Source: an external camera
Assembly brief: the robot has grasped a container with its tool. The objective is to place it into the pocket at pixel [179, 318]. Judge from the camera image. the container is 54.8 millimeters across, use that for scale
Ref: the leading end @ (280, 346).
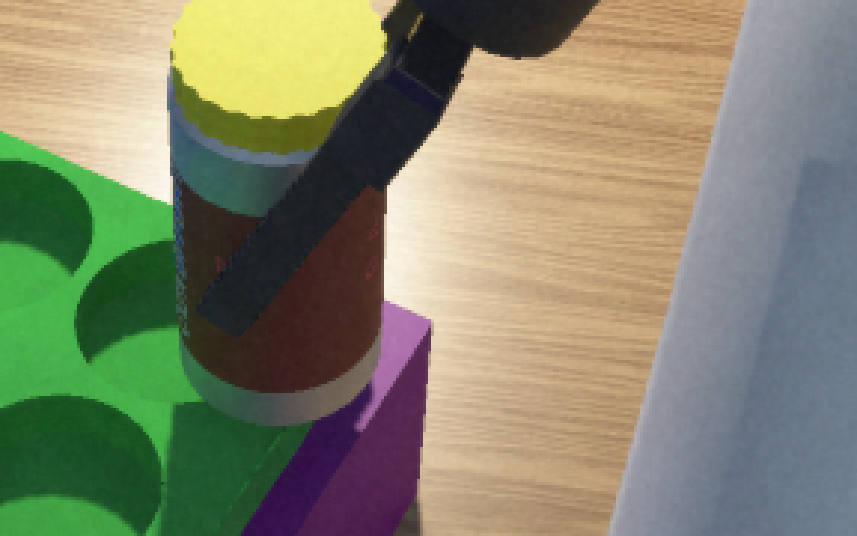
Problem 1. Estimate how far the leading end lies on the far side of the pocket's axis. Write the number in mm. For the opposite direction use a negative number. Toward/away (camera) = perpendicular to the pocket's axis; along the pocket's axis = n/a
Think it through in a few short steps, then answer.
Leading end at (280, 346), pocket at (179, 318)
Gap along the axis ≈ 3.7 mm
Pushed straight in, it lands at (280, 354)
Its miss has a component of 38.2 px to the near side
Scale that way ≈ 2.92 px/mm
Offset = 38.2 / 2.92 = 13.1 mm
Answer: -13.1
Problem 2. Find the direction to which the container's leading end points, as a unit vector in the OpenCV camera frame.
[-0.04, 0.80, 0.60]
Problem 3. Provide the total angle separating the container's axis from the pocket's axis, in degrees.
1 deg
